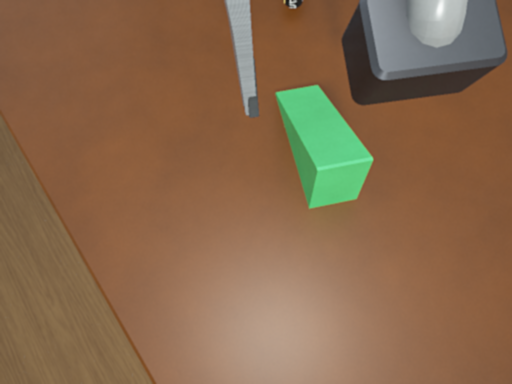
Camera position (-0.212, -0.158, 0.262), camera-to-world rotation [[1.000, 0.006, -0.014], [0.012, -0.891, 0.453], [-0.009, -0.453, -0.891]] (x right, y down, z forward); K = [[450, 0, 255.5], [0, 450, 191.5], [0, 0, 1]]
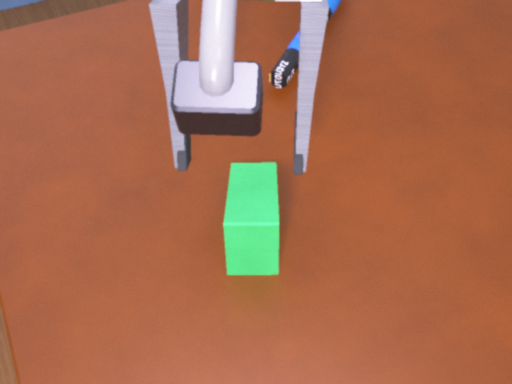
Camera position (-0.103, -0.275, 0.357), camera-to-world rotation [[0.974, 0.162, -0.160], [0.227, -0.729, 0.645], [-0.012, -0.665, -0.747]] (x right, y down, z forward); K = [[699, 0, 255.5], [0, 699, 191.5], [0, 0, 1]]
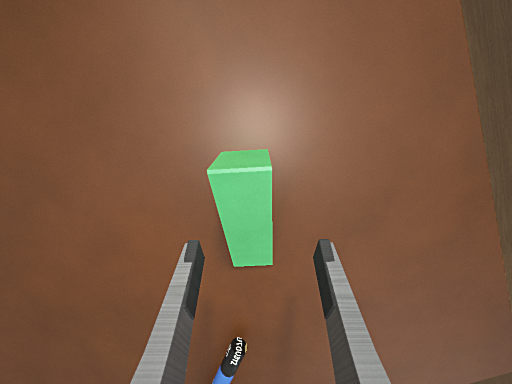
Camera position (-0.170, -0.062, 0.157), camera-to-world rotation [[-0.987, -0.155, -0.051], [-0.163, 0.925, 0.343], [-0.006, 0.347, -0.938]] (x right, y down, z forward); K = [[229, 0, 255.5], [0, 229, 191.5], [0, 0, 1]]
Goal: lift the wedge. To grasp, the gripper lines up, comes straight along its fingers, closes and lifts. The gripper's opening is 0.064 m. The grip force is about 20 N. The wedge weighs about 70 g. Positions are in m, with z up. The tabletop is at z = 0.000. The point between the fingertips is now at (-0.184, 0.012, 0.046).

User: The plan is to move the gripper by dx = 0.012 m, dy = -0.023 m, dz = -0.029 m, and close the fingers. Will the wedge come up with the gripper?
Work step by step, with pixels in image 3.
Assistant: Open fingertips: (196, 190) and (295, 189)
Their height above the table: 0.017 m
Way in: clear.
The fingers overlap it by 0.019 m from their tips.
Width at the pads: 0.032 m
Once gripped, the pads press on it head-on.
Weight: about 70 g
Center of mass: (247, 204)
The pads can hold that.
Answer: Yes.

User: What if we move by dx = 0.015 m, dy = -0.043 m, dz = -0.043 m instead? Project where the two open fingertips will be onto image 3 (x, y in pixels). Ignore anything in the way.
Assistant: (199, 155) and (294, 154)

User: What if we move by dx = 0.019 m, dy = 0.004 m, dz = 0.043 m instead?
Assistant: (127, 314) and (291, 313)
